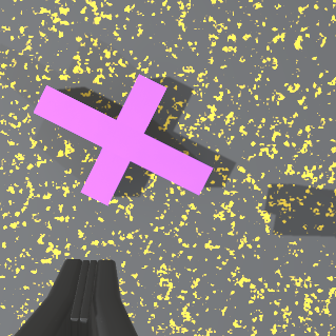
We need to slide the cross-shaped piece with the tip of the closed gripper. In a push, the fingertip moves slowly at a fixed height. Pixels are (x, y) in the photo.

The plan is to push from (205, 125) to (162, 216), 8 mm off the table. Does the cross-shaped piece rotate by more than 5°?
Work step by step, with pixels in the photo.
In the photo, it goes mostly down.
The center of mass is at (123, 139).
The push's line passes right of the center of mass.
Pushing down, right of the center of mass, turns it clockwise.
Answer: Yes.
